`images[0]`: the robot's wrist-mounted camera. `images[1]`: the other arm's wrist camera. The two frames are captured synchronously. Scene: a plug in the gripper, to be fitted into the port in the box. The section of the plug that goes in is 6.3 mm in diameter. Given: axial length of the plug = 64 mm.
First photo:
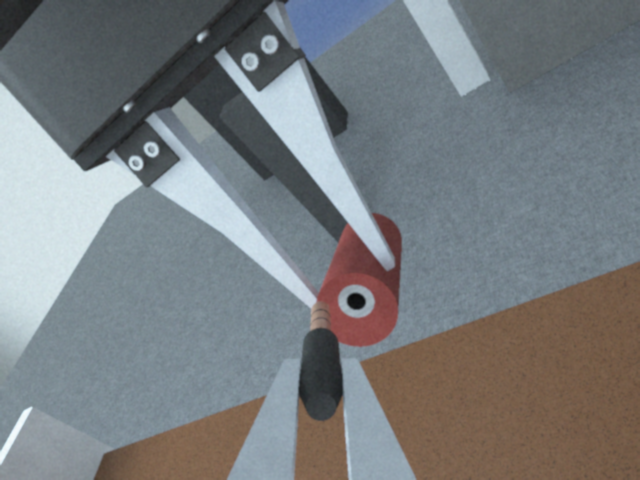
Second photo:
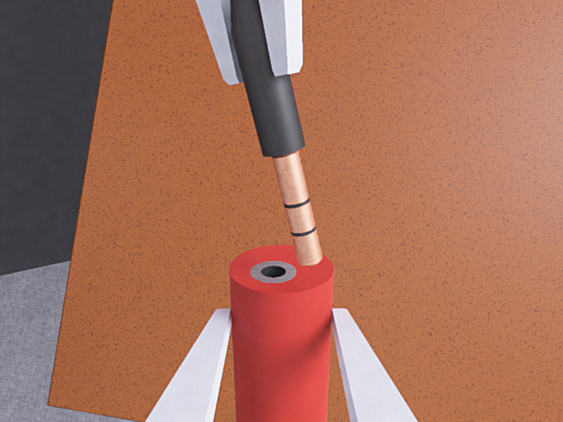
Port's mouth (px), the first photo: [356, 301]
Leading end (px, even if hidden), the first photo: [320, 309]
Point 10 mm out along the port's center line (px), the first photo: [353, 315]
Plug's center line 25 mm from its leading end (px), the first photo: [320, 337]
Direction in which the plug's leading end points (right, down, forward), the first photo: [0.00, -0.20, 0.98]
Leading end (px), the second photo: [310, 262]
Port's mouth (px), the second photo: [273, 271]
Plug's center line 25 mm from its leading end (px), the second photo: [288, 169]
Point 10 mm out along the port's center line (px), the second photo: [273, 238]
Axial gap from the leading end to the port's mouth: 6.0 mm
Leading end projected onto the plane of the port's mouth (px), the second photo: [310, 283]
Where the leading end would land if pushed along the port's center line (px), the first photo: [323, 301]
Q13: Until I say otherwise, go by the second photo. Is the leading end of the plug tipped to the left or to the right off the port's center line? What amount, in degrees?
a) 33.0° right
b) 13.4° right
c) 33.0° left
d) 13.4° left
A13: b
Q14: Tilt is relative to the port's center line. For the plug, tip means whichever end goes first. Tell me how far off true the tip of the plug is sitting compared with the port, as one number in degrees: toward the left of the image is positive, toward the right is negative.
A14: -13.4°
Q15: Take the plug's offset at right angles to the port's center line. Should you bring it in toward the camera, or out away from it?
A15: Out away from it
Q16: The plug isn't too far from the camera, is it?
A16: No, it isn't.
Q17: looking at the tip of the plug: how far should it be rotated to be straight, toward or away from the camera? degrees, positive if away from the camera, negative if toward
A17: -1.6°
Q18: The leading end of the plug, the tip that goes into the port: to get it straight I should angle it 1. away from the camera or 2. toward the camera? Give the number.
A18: 2
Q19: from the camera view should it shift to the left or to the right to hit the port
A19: to the left
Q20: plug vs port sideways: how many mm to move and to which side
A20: 9.8 mm, left
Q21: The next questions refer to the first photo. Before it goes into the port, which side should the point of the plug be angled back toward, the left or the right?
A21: It should be angled back toward the right.
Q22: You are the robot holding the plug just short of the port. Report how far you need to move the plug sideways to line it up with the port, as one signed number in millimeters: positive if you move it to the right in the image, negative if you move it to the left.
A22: +10.9 mm
